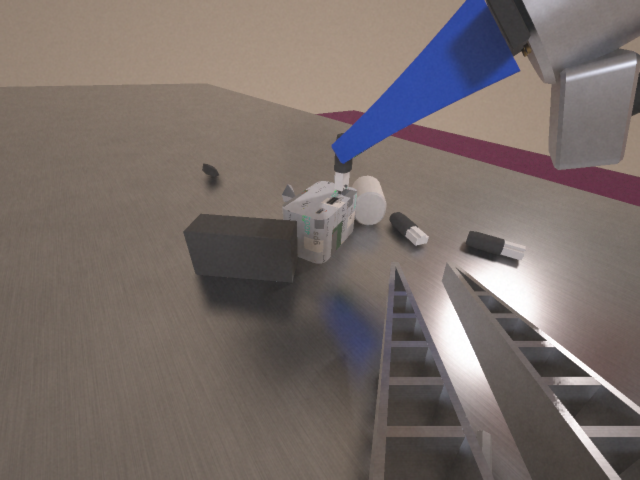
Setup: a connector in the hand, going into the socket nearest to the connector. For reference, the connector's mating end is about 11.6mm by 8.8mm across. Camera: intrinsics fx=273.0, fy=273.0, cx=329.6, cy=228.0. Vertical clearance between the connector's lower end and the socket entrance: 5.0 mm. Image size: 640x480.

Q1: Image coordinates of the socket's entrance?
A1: (343, 191)
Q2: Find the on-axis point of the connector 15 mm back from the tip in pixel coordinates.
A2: (342, 170)
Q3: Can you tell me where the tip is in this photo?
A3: (341, 188)
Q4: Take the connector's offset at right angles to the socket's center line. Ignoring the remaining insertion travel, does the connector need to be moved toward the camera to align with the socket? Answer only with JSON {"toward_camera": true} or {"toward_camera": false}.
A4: {"toward_camera": false}
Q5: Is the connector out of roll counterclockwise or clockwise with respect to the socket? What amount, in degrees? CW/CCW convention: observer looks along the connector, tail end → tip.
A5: Unclear from this view: somewhere between 16.0° clockwise and 16.0° counterclockwise. A closer look or another angle would help.
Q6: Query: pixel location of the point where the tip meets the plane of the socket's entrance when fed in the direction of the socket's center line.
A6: (341, 193)
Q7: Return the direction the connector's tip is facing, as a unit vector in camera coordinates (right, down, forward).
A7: [-0.05, 0.84, 0.54]
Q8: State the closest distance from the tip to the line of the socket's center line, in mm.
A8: 5 mm
